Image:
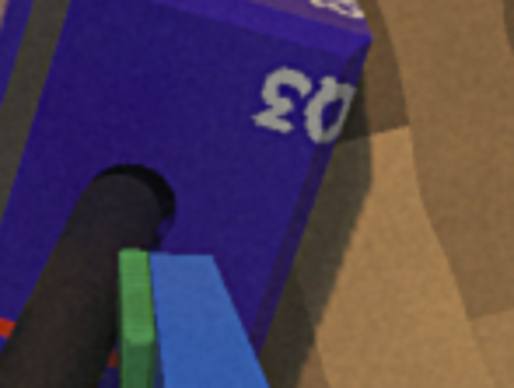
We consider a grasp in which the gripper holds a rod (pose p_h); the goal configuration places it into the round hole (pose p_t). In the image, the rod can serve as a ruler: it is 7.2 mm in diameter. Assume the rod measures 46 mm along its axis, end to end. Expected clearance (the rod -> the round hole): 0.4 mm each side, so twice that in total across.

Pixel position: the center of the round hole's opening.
(128, 208)

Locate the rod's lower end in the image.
(117, 215)

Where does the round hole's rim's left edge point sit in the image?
(81, 211)

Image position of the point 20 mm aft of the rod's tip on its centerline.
(80, 299)

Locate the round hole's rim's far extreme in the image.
(131, 253)

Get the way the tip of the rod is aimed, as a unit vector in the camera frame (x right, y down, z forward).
[0.18, -0.30, 0.94]

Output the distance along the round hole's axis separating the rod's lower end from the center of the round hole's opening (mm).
0.7 mm

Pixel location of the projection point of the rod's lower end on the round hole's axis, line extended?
(129, 211)

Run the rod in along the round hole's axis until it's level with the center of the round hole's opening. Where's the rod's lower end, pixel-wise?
(117, 212)

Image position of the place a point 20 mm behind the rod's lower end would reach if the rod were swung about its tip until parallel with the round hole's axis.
(122, 304)

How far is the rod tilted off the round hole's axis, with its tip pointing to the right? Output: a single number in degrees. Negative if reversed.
+9

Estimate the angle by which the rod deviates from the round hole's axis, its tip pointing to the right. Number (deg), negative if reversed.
+9

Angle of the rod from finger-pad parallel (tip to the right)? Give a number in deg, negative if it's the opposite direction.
+9

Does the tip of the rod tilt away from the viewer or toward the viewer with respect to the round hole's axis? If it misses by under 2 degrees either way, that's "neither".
neither
